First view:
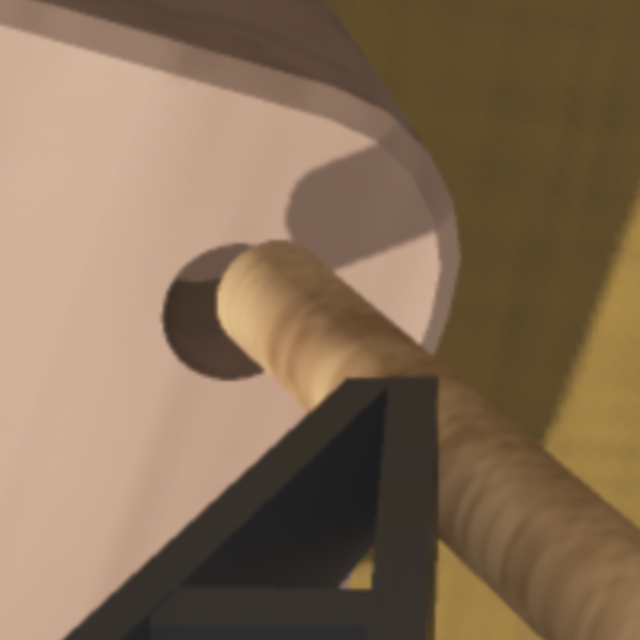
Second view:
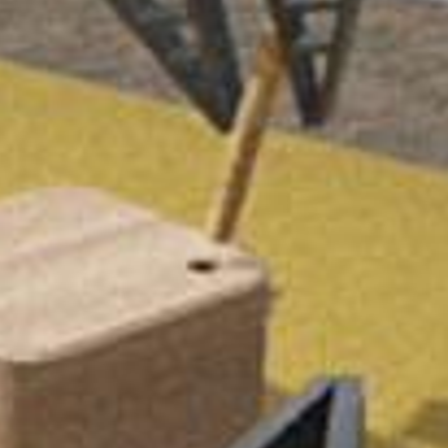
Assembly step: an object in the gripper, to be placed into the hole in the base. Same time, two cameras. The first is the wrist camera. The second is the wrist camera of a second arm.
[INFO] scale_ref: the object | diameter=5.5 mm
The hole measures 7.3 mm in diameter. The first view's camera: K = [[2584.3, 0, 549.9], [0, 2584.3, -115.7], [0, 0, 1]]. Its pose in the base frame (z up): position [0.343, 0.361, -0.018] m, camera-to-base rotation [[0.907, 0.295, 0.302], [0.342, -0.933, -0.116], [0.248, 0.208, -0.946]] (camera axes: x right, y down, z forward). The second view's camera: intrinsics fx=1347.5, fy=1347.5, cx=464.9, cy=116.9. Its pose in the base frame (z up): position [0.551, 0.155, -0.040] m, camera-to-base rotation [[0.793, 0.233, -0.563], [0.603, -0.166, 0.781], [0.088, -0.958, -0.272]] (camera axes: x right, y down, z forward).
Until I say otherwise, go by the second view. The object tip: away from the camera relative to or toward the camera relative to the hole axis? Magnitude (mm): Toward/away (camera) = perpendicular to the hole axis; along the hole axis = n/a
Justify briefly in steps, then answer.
The second view: tip at [218, 237], hole at [205, 265]
The first view: tip at [270, 294], hole at [234, 312]
Let g be the gap along the axis, d the offset away from the second view's camera, and s the offset to the right in the second view
s ≈ 2.2 mm
In the second view it looks 5.5 mm out along the axis: 0.92 g + 0.39 d = 5.5
In the first view it looks -0.2 mm out along the axis: 0.39 g - 0.91 d - 0.14 s = -0.2
Solving: g = 5.1 mm, d = 2.1 mm
So: away, 2.1 mm
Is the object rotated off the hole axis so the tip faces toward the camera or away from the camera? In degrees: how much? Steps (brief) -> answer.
If it were straight, the object would be seen about 69° from end-on
It's seen about 62° from end-on
Its back end leans 69 - 62 = 7° toward the camera, so its tip points away from the camera
So: away, 7°
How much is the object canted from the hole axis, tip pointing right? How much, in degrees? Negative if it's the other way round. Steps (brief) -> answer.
Tip at [218, 237]
30 mm back along its center line: [259, 97]
If it were straight, that would be at [224, 85]
The difference has a component of 34.9 px right
At about 5.52 px/mm, that's 34.9 / 5.52 = 6.3 mm
Its back end leans asin(6.3 / 30) = 12° that way, so its tip points left
So: -12
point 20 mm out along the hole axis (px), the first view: [296, 481]
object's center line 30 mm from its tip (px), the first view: [571, 566]
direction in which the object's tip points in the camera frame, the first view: [-0.48, -0.21, 0.85]
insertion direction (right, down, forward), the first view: [-0.25, -0.21, 0.95]
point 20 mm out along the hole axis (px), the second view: [209, 165]
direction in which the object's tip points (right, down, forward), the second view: [-0.31, 0.88, 0.35]
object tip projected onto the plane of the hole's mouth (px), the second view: [217, 262]
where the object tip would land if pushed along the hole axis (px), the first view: [255, 258]
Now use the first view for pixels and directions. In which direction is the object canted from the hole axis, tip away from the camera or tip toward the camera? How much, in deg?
toward, 6°
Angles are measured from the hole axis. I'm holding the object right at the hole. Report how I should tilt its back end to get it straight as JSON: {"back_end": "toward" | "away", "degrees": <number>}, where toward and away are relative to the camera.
{"back_end": "toward", "degrees": 6}
